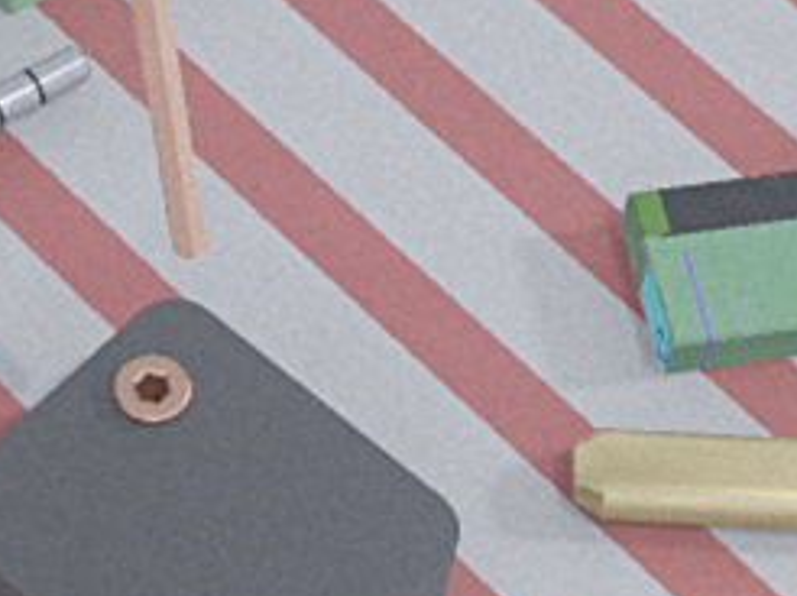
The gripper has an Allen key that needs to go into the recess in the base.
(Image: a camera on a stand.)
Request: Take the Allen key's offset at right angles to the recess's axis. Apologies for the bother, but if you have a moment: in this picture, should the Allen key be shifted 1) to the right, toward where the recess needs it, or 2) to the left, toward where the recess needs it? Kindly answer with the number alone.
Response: 2

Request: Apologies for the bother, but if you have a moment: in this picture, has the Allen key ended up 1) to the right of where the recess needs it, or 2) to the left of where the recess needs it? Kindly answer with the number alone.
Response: 1

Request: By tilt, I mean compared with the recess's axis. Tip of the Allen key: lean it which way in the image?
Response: Left

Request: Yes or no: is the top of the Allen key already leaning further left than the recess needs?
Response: yes

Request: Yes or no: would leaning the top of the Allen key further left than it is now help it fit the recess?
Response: no

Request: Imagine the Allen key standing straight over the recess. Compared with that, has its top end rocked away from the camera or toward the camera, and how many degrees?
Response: Away from the camera, 19 degrees.

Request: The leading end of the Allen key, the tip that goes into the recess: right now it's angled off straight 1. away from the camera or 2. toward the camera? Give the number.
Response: 2

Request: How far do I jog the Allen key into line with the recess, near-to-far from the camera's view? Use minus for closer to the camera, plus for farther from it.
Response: -3.6 mm

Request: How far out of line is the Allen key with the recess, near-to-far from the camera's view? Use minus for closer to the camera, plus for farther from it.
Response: +3.6 mm

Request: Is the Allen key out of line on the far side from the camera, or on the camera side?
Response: On the far side from the camera, 3.6 mm.
